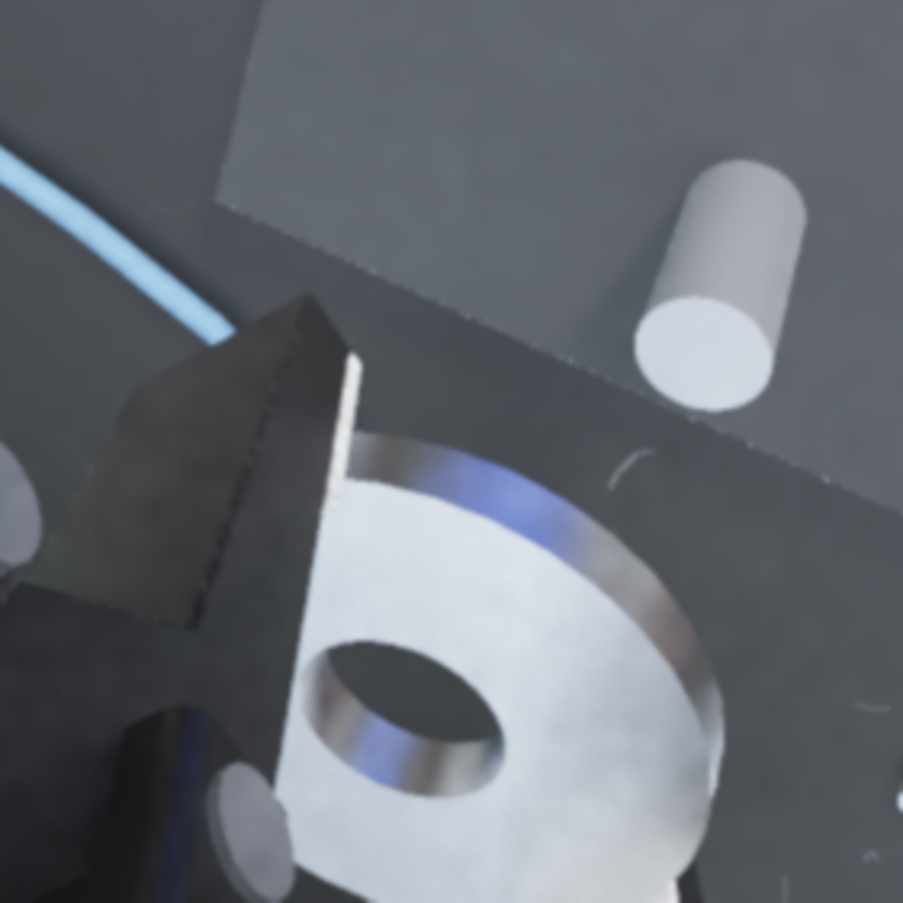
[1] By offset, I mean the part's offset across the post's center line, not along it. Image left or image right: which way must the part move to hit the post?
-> Image right
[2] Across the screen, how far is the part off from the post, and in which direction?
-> 12.4 mm to the left
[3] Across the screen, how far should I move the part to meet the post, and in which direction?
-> 12.4 mm to the right
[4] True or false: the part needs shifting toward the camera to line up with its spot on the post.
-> False
